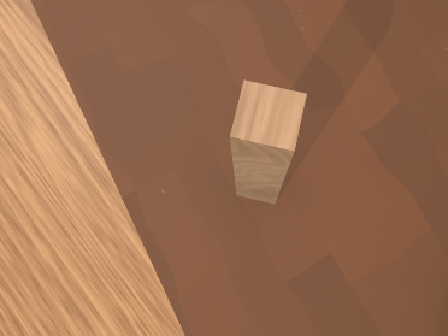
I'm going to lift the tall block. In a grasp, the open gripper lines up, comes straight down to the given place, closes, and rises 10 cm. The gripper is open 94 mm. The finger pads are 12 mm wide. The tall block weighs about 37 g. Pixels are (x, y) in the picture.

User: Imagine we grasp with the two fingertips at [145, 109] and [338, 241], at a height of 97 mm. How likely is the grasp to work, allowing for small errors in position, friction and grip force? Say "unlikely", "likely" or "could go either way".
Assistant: unlikely
